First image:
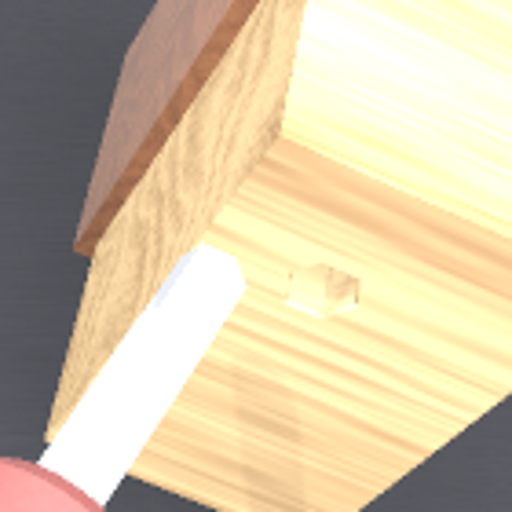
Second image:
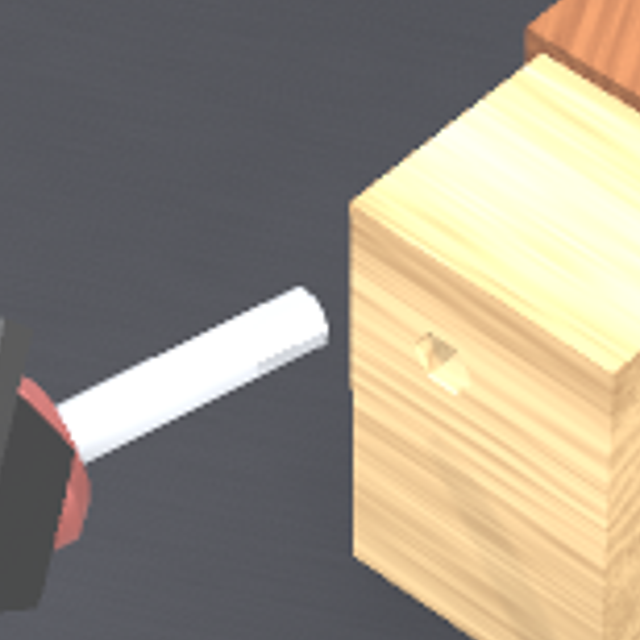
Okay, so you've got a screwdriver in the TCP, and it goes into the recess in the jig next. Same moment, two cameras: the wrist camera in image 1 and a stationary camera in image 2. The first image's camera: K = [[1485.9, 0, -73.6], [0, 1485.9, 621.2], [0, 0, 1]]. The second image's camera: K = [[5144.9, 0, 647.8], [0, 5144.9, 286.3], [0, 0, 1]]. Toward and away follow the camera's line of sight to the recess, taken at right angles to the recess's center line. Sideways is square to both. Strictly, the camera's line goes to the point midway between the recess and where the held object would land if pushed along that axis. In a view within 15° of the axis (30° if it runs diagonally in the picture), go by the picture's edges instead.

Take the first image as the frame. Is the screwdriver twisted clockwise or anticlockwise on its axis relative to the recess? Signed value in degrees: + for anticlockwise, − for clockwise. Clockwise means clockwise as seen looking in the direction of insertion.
+16
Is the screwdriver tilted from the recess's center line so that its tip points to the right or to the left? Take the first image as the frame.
Right
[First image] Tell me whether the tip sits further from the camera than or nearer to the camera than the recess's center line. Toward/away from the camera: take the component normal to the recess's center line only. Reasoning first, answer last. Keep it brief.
The first image: tip at [215, 269], recess at [321, 291]
The second image: tip at [315, 313], recess at [442, 363]
Let g be the gap along the axis, d the offset away from the first image's camera, and s the offset to the right in the first image
s ≈ -11.0 mm
In the first image it looks -0.9 mm out along the axis: 0.76 g + 0.65 d + 0.03 s = -0.9
In the second image it looks -13.9 mm across the axis (down is positive): 0.8 d + 0.6 s = -13.9
Solving: g = 7.1 mm, d = -9.1 mm
=> Nearer
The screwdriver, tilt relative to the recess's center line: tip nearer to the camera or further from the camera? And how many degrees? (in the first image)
2 degrees further
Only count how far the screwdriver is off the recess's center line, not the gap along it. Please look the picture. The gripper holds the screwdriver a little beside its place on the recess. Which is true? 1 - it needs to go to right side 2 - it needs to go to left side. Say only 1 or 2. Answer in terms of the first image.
1
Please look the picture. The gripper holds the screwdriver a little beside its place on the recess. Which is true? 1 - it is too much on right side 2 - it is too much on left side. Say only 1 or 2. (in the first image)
2
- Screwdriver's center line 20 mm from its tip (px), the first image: [122, 408]
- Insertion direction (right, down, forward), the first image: [0.25, -0.87, 0.43]
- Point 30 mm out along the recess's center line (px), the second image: [266, 507]
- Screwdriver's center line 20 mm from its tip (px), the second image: [167, 386]
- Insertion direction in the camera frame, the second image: [0.65, -0.54, 0.54]
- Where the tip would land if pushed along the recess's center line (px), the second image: [356, 281]
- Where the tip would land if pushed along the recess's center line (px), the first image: [227, 217]
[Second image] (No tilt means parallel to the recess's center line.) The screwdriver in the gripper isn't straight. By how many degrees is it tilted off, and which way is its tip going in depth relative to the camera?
12°, tip toward the camera
